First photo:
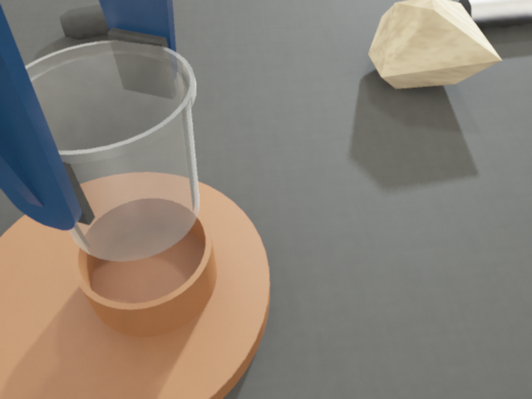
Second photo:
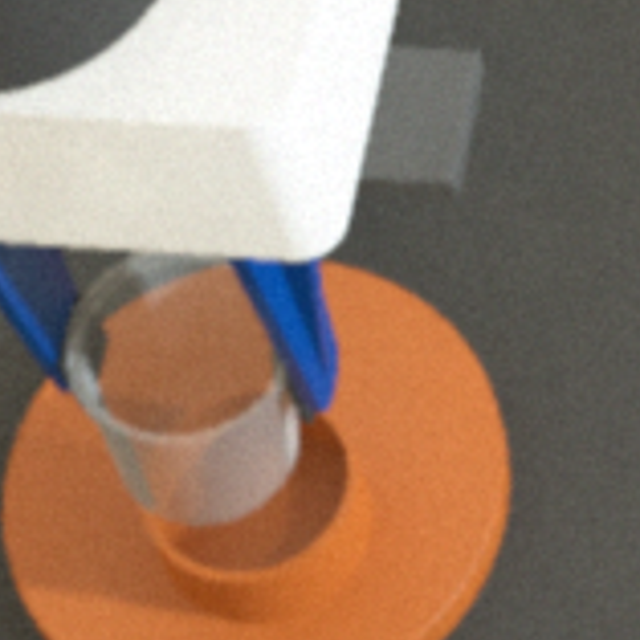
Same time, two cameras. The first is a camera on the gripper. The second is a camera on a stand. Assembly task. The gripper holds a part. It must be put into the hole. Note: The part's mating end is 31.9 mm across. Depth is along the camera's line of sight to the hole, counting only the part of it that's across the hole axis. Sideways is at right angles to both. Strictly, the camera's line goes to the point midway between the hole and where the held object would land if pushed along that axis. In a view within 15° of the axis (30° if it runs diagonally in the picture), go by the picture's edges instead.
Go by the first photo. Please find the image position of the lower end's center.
(135, 209)
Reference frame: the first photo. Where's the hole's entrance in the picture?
(142, 246)
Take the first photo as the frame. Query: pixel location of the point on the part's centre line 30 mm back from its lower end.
(102, 110)
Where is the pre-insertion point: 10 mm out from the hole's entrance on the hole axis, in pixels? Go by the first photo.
(135, 225)
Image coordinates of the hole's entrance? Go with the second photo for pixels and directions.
(249, 481)
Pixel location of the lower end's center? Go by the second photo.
(207, 444)
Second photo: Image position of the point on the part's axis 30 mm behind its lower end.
(185, 356)
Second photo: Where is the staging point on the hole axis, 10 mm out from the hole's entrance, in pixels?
(238, 455)
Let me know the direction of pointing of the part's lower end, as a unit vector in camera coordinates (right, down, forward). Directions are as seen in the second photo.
[0.01, 0.62, 0.78]
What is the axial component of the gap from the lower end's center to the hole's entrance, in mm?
21.8 mm
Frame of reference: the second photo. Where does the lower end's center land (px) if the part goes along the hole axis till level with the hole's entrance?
(230, 501)
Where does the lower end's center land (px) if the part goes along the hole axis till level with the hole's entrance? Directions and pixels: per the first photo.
(152, 257)
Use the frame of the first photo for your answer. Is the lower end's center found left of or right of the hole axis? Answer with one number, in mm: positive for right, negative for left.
1.5
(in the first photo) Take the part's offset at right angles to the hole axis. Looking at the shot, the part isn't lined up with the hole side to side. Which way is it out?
Right
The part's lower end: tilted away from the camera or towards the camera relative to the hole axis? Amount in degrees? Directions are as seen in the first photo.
Towards, 4 deg
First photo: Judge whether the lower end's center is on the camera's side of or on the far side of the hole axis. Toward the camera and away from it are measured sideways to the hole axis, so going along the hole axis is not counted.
Camera's side
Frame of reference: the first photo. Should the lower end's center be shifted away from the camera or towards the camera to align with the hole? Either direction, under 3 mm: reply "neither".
Away
